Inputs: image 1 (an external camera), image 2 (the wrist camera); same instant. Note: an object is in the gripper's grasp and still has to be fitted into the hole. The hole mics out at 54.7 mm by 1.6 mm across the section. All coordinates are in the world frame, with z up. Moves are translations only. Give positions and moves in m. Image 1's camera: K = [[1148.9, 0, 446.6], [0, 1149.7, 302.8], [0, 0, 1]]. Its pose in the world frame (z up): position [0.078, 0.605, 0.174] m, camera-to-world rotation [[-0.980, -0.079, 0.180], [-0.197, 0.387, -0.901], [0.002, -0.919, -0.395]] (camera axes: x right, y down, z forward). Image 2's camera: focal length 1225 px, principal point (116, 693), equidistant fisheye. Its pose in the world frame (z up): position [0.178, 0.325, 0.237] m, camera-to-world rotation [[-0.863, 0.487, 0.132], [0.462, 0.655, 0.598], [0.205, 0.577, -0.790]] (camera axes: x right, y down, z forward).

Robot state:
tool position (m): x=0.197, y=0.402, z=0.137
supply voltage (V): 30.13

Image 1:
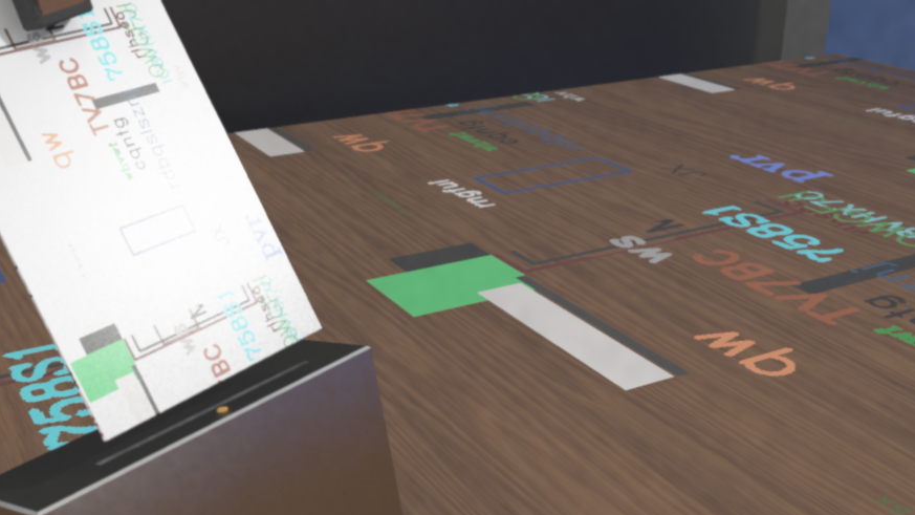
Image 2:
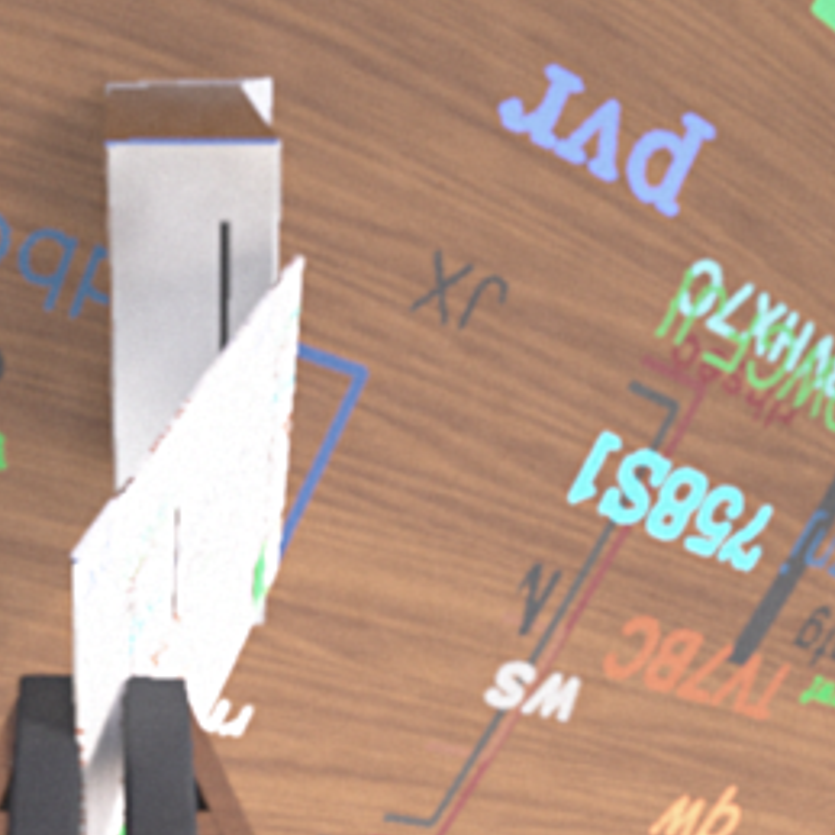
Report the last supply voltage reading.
30.13 V
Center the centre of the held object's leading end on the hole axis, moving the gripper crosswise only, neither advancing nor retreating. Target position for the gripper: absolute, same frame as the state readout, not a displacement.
x=0.204, y=0.396, z=0.135
